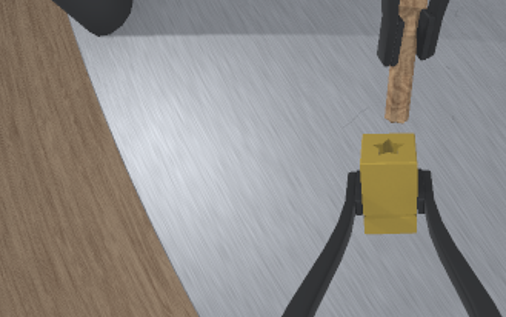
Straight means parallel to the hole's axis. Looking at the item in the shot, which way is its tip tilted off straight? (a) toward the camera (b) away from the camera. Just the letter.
a

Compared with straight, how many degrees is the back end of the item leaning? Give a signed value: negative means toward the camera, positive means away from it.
+16°

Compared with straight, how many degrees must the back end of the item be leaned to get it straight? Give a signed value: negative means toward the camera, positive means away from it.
-16°

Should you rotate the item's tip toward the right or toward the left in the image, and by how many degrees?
Toward the right, 7°

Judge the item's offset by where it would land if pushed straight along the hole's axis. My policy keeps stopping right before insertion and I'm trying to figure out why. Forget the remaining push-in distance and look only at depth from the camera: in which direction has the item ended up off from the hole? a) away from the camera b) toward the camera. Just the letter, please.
a

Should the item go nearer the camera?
Yes

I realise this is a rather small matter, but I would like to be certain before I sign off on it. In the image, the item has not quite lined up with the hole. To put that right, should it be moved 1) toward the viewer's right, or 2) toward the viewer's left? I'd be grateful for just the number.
2

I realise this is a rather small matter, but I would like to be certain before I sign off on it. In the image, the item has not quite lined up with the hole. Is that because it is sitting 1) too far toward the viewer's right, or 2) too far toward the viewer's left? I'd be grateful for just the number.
1

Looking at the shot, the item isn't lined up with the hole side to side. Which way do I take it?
Left
